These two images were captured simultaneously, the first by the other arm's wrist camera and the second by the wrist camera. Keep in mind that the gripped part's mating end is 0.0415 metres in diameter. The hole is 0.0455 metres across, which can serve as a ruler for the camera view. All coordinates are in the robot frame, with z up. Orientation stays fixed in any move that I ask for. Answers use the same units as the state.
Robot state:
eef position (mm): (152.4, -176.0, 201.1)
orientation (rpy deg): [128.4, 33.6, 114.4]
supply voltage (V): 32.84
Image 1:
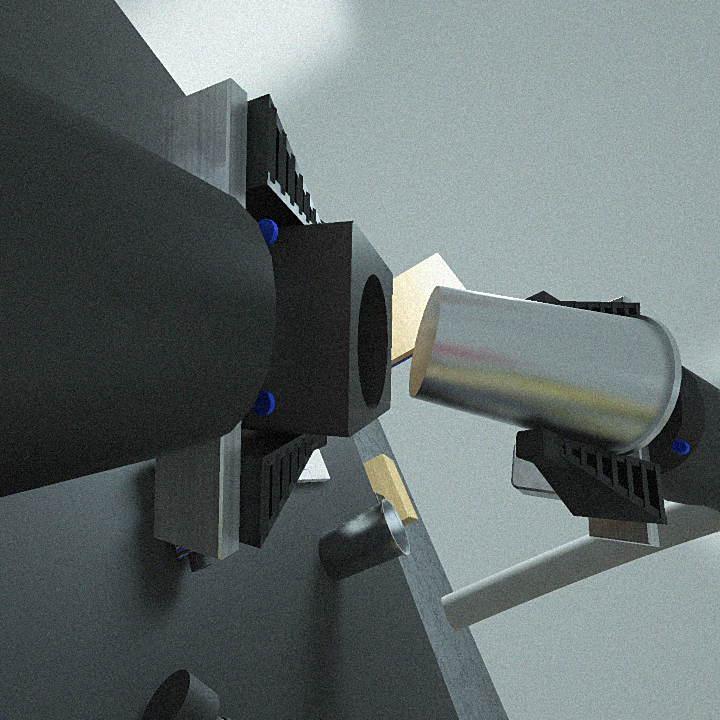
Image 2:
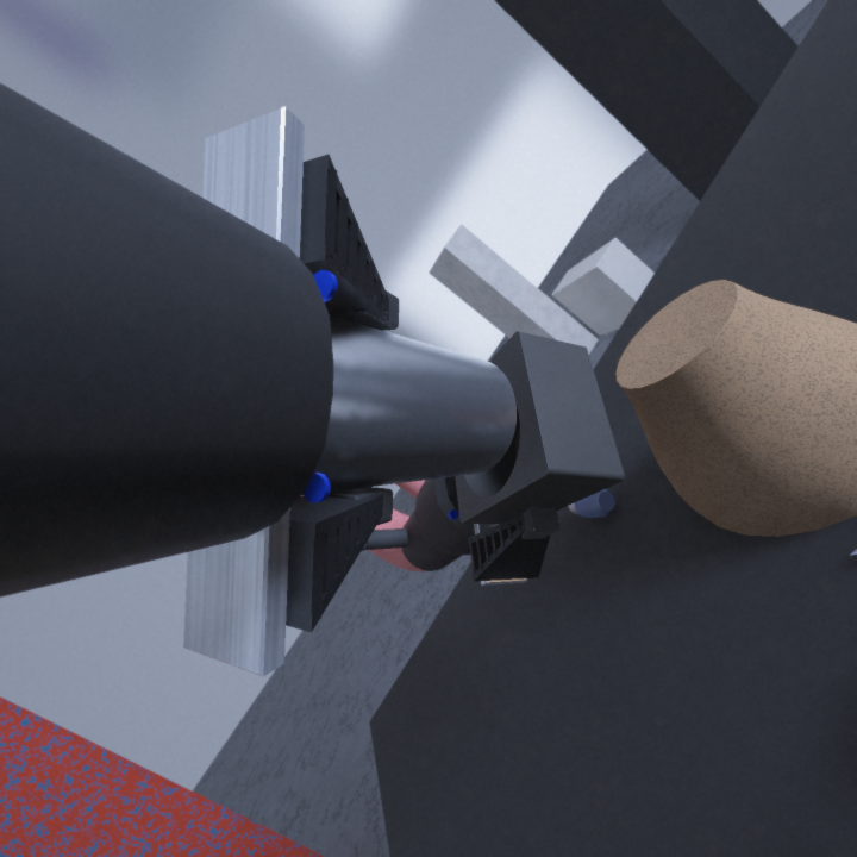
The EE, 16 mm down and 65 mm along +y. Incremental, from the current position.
(0.0, 65.0, -16.0)
